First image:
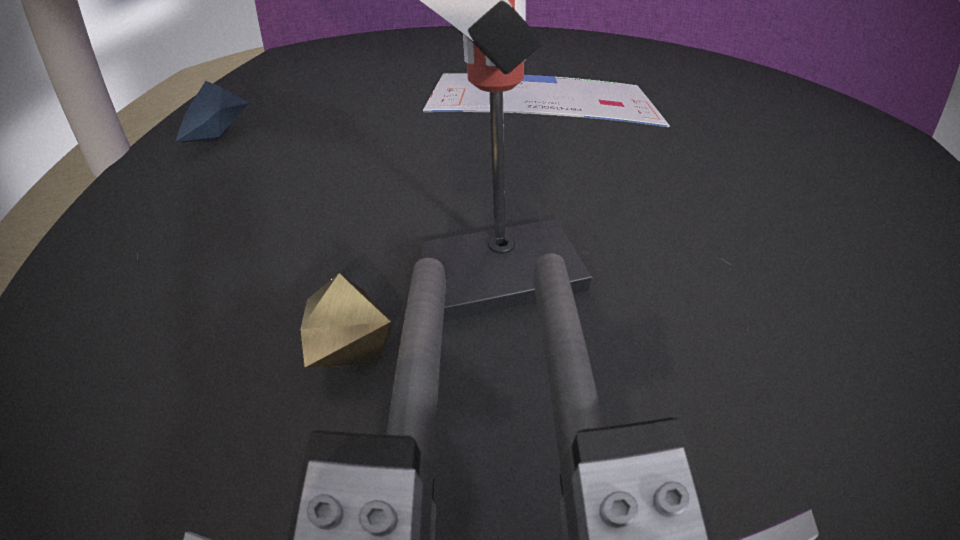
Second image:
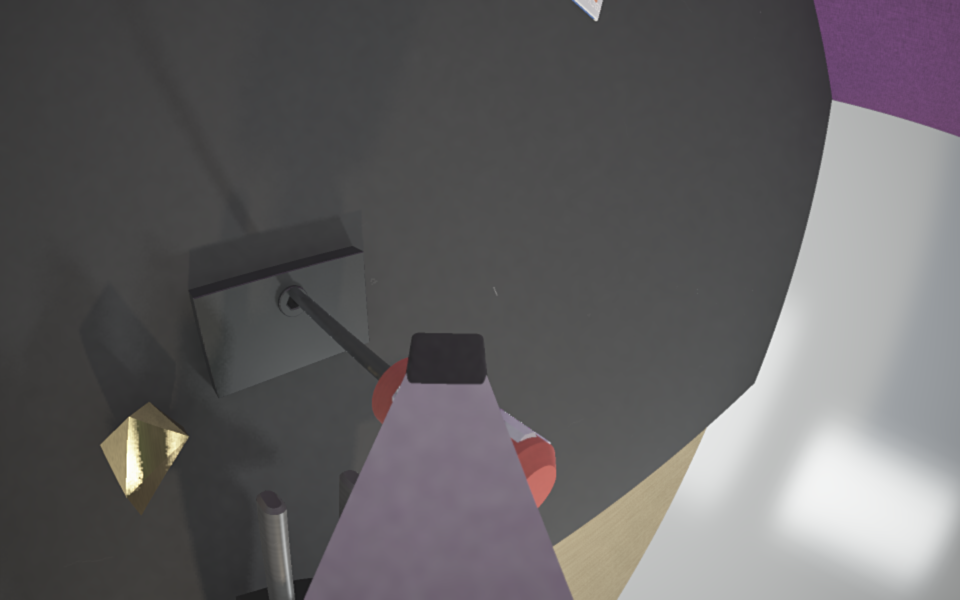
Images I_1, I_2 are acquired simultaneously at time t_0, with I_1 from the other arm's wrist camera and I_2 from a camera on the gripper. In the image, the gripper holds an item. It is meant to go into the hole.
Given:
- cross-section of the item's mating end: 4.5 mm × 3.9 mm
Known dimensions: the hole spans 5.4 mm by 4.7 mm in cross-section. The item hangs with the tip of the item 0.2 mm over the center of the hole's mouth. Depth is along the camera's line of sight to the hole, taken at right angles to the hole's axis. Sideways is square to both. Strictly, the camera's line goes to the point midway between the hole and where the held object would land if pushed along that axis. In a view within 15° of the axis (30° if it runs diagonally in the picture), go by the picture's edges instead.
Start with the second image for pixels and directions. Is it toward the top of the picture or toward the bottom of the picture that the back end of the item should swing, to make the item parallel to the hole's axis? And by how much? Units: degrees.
up, 2 deg

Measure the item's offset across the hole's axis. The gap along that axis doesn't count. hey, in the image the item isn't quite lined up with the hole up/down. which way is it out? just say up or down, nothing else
up

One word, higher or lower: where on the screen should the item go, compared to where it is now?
lower

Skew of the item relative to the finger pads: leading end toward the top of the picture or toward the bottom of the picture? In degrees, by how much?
0 deg

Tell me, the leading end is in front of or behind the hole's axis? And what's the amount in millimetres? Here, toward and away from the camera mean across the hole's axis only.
in front, 2.7 mm

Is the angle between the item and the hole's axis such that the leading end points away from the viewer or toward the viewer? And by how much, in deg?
away, 1 deg
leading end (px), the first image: (499, 235)
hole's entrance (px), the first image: (501, 241)
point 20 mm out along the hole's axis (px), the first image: (502, 202)
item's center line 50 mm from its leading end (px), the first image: (497, 127)
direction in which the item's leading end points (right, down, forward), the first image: [0.04, 0.70, 0.71]
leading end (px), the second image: (294, 292)
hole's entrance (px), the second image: (294, 302)
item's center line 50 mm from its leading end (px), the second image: (366, 357)
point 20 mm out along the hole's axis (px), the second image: (320, 324)
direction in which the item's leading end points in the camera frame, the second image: [-0.66, -0.34, 0.67]
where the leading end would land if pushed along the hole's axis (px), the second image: (293, 291)
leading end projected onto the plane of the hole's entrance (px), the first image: (499, 236)

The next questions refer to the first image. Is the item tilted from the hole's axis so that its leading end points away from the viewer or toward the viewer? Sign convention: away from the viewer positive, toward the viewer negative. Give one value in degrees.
1
